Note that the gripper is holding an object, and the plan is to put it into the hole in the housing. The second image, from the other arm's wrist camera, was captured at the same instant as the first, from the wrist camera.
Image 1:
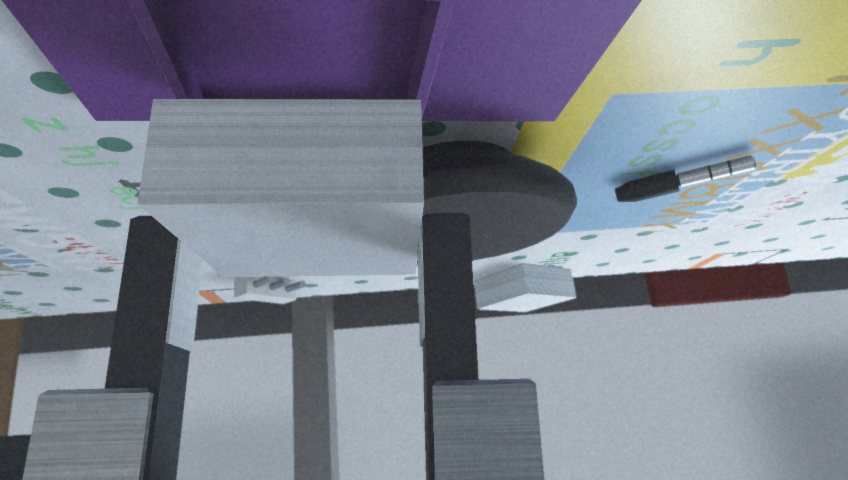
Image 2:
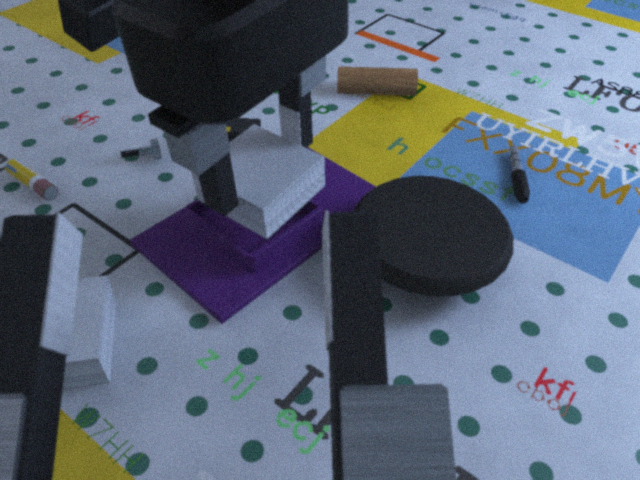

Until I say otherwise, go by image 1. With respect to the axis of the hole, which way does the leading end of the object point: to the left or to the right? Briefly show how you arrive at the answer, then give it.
Leading end at (309, 159)
20 mm back along its center line: (305, 240)
If it were straight, that would be at (311, 240)
The difference has a component of 5.7 px to the left
At about 4.59 px/mm, that's 5.7 / 4.59 = 1.2 mm
Its tail end leans asin(1.2 / 20) = 3° that way, so its leading end points to the right
=> Right
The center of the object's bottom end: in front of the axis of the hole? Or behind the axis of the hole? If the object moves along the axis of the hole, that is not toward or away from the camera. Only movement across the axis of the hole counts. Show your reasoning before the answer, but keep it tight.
Image 1: leading end at (309, 159), hole at (304, 81)
Image 2: leading end at (262, 193), hole at (253, 207)
Let g be the gap along the axis, d the offset away from image 1's camera, and s the offset to the right in image 1
s ≈ 0.6 mm
In image 1 it looks 17.5 mm out along the axis: 0.83 g + 0.56 d = 17.5
In image 2 it looks 7.5 mm out along the axis: 0.75 g - 0.53 d + 0.4 s = 7.5
Solving: g = 15.5 mm, d = 8.3 mm
=> Behind
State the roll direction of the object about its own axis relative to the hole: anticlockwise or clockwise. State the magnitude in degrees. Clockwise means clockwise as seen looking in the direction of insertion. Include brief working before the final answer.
Across its leading end, its midline runs from (199, 159) to (416, 158)
Matched to the hole, that would run from (195, 154) to (415, 164)
So it's rolled about 6° anticlockwise
=> 6° anticlockwise
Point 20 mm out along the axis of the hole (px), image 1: (306, 160)
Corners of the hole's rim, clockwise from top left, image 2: (188, 207), (256, 167), (318, 206), (250, 254)
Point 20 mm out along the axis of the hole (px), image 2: (251, 180)
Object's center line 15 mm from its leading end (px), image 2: (259, 172)
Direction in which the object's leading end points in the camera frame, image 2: [0.02, 0.67, 0.74]
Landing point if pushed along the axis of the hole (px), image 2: (263, 213)
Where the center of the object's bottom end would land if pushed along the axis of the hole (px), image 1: (307, 101)
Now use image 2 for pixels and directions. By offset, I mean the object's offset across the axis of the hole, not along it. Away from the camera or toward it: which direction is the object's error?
Toward the camera.
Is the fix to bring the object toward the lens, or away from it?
Away from the lens, 6.2 mm.
